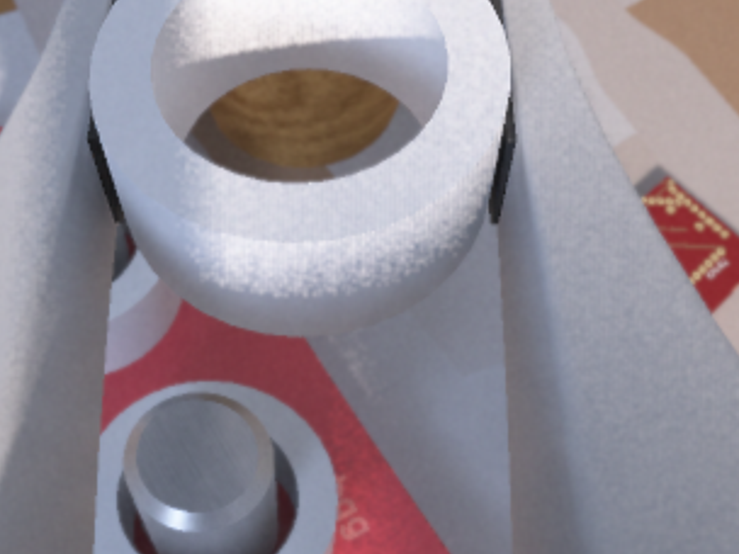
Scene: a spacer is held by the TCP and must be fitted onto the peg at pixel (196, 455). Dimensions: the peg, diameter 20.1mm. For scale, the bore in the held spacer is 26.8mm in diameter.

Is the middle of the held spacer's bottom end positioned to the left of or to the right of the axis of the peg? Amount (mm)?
15.4 mm right

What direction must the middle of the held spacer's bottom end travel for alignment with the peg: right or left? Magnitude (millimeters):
15.4 mm left

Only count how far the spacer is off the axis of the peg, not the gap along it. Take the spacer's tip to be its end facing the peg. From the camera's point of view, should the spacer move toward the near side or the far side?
Toward the near side.

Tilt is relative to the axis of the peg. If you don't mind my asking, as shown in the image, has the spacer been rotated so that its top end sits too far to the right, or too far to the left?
Its top end sits 2.6° too far to the left.

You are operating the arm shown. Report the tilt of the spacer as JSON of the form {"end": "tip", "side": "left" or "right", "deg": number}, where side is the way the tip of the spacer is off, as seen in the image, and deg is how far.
{"end": "tip", "side": "right", "deg": 2.6}

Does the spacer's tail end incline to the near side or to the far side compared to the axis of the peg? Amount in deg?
1.1° to the near side
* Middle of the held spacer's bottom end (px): [305, 169]
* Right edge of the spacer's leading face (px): [486, 149]
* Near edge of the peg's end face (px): [201, 512]
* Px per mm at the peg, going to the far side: 7.0
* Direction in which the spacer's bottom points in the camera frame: [0.00, 0.64, 0.77]
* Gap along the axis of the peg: 44.9 mm
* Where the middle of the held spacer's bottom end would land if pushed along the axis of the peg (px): [302, 356]
